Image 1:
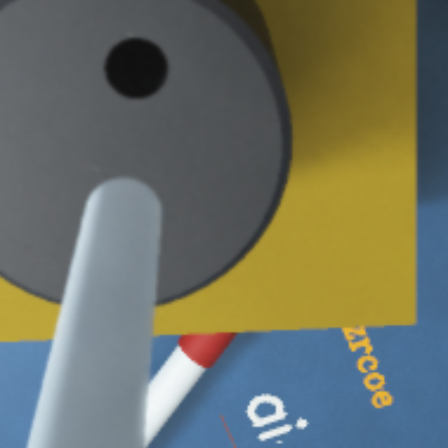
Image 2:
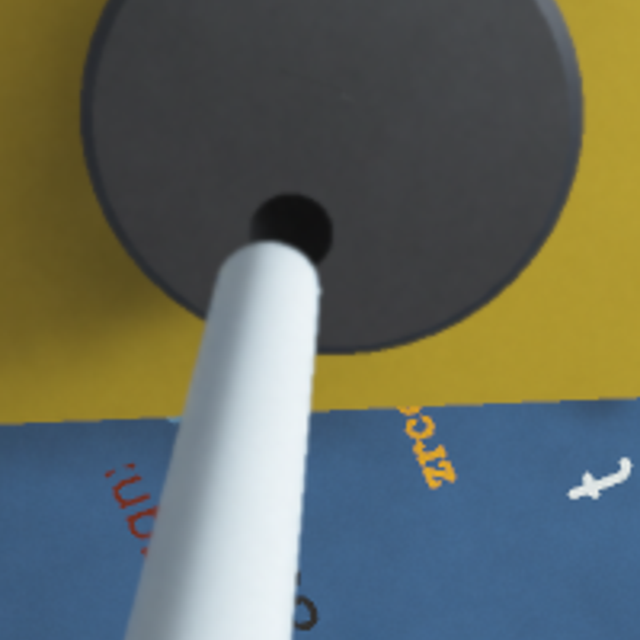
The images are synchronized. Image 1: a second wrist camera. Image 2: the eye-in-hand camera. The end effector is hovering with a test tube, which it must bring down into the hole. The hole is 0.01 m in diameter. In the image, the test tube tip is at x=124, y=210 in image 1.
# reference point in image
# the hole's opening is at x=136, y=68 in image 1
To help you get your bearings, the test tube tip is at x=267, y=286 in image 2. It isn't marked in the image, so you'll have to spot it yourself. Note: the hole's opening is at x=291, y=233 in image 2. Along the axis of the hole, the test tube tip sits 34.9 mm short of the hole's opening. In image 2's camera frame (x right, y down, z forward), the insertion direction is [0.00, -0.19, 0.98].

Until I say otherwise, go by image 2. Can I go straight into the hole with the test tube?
No. Move the test tube 2 mm right and 8 mm to the far side. Then guide it straight in.
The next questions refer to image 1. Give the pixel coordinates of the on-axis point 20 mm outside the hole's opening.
x=128, y=109
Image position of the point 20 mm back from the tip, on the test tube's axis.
x=112, y=287
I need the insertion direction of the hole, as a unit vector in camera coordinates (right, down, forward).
[0.00, -0.23, 0.97]
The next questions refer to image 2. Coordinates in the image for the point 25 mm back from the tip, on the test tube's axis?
x=245, y=418
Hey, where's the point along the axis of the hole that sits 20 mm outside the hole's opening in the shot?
x=281, y=303
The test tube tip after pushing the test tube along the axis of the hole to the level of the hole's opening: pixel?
x=287, y=167
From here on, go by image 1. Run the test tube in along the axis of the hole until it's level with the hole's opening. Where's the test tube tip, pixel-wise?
x=139, y=118
